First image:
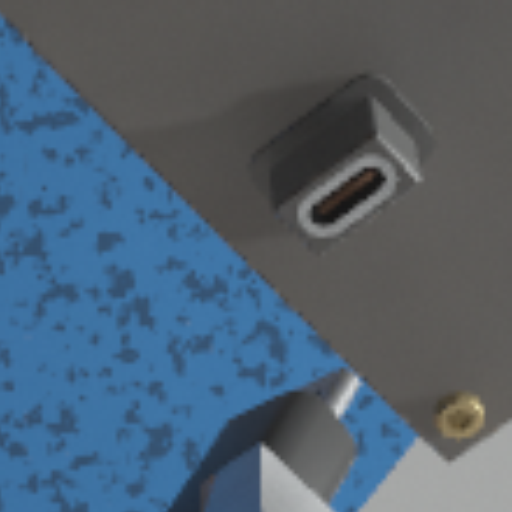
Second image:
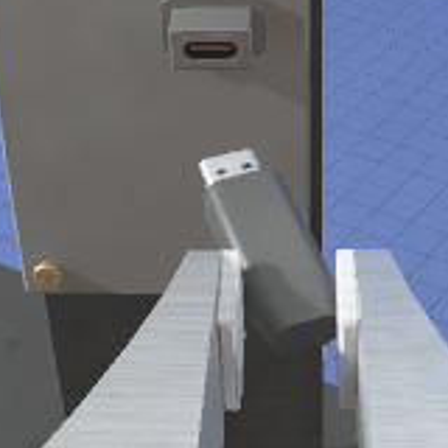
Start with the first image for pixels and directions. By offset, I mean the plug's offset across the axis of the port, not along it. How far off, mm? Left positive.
4 mm
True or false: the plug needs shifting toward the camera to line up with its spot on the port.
True
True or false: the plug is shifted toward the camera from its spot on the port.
False
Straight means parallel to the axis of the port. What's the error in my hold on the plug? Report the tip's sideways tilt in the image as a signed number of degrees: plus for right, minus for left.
24°
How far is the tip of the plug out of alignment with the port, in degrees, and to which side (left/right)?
24 degrees, right
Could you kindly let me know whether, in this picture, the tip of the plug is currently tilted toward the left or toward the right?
The tip is tilted toward the right.
